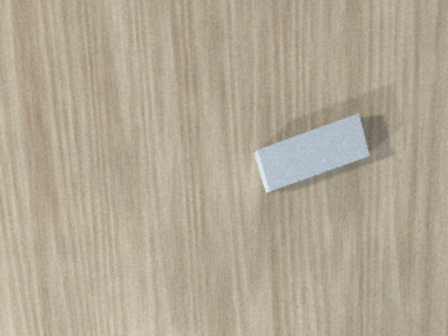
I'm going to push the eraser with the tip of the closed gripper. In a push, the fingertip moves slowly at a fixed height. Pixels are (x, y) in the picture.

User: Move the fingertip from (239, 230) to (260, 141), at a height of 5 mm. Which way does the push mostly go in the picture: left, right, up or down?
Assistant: up

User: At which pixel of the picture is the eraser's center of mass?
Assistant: (310, 154)

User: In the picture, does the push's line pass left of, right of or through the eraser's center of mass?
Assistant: Left of it

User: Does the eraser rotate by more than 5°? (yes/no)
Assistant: yes
